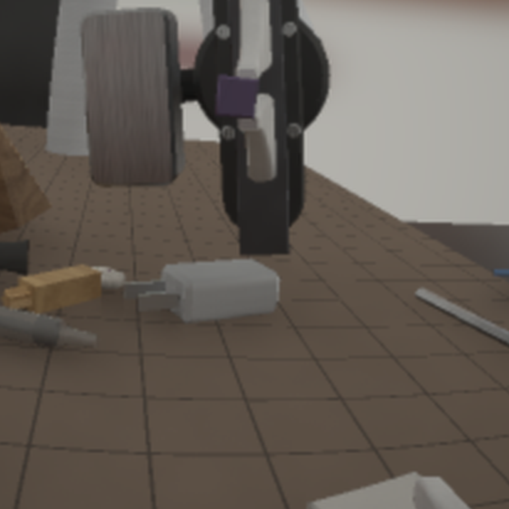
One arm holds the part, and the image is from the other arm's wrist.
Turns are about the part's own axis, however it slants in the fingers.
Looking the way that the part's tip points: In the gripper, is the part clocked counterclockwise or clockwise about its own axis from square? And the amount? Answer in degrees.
9 deg counterclockwise

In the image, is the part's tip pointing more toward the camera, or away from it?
toward
